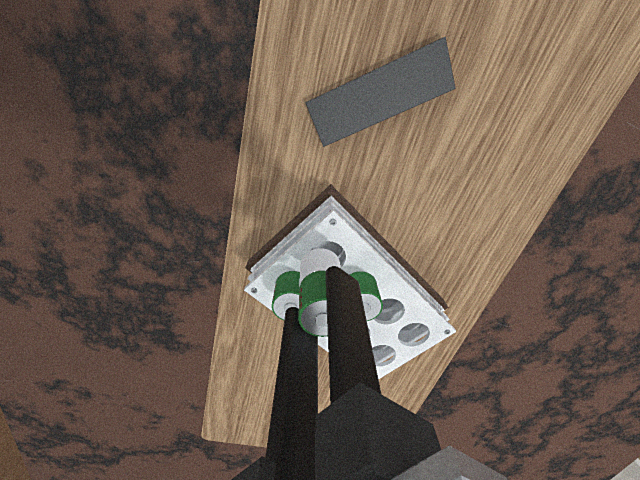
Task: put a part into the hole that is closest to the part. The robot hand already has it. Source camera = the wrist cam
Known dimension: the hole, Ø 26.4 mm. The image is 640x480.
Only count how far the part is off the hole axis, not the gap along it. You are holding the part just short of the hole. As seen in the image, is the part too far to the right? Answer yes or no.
No

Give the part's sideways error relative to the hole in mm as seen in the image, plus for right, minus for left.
-5.1 mm

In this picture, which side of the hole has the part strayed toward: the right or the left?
It has strayed toward the left.

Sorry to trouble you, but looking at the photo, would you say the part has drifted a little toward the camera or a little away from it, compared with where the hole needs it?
toward

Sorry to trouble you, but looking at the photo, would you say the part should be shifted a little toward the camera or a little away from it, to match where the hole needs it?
away
